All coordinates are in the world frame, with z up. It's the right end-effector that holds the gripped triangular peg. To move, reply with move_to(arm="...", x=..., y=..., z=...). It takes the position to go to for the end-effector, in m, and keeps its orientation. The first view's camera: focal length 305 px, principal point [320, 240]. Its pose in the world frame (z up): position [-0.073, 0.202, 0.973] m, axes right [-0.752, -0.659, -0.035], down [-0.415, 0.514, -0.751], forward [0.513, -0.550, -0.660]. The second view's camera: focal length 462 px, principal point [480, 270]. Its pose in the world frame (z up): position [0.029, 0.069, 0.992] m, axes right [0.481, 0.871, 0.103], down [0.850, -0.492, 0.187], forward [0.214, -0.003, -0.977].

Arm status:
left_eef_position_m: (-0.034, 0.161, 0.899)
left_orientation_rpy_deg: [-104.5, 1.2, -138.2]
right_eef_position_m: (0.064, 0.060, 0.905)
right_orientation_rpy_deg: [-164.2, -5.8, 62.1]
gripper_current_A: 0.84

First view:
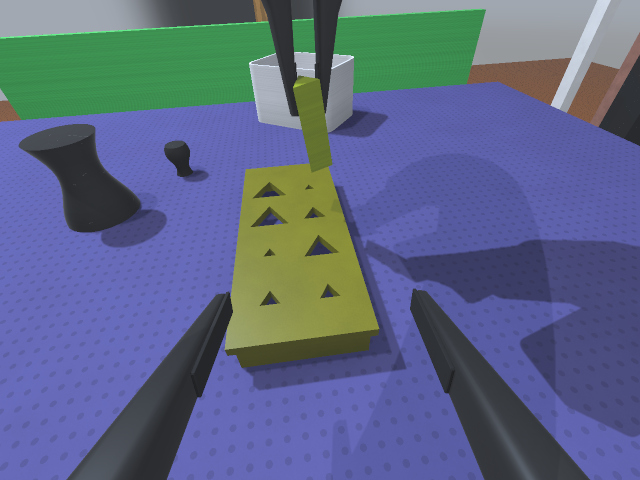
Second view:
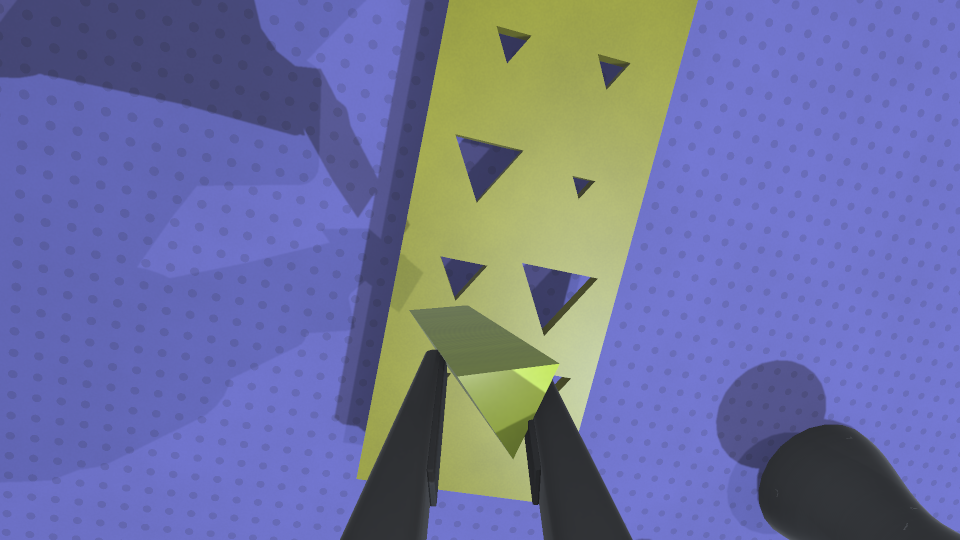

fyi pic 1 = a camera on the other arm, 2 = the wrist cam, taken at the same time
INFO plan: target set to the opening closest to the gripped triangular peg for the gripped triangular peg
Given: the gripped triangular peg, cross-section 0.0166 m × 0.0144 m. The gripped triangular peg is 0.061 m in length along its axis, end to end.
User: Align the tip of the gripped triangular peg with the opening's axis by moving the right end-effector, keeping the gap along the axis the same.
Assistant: move_to(arm="right", x=0.062, y=0.071, z=0.905)
